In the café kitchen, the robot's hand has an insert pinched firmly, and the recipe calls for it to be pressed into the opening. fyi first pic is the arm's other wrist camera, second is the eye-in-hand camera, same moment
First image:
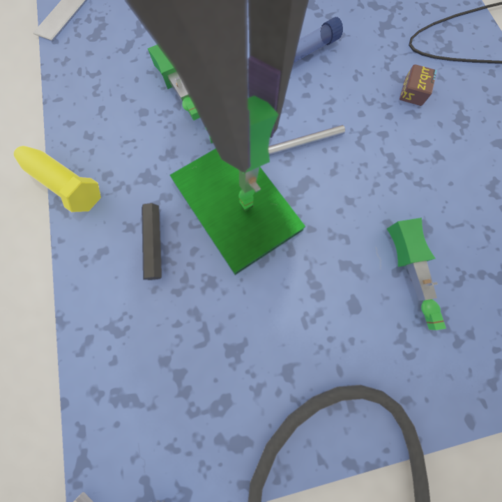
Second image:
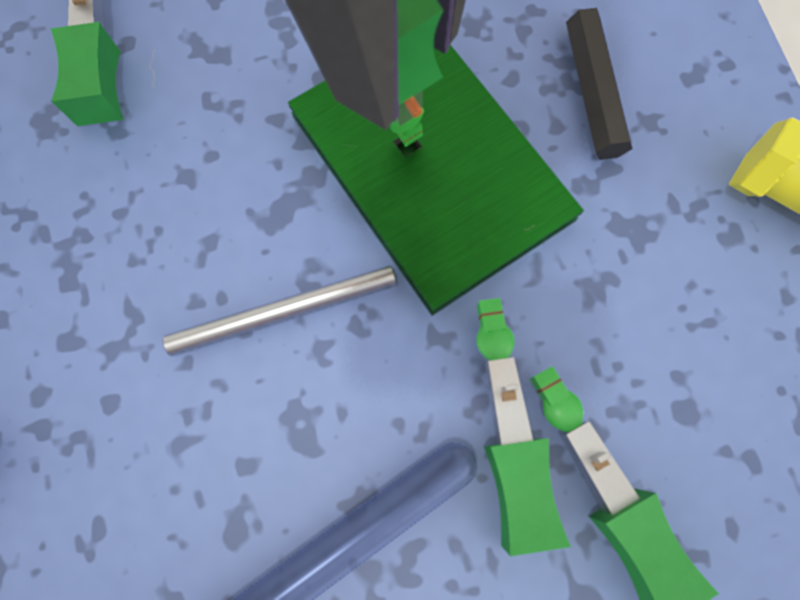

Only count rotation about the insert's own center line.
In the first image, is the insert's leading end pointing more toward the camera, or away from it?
away

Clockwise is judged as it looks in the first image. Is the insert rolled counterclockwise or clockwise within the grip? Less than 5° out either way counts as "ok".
clockwise

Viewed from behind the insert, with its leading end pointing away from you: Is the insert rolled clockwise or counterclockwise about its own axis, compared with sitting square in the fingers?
clockwise

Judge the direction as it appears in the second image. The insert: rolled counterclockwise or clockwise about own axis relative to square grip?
clockwise

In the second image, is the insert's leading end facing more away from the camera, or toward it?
away
